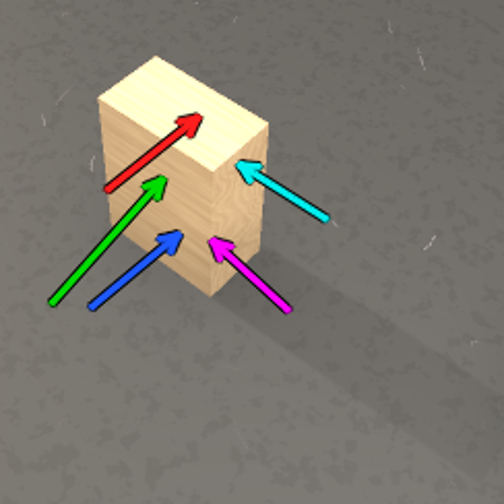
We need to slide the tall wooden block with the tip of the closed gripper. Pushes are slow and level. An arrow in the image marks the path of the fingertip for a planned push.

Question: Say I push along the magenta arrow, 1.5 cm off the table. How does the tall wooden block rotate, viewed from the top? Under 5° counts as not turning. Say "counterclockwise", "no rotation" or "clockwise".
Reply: no rotation
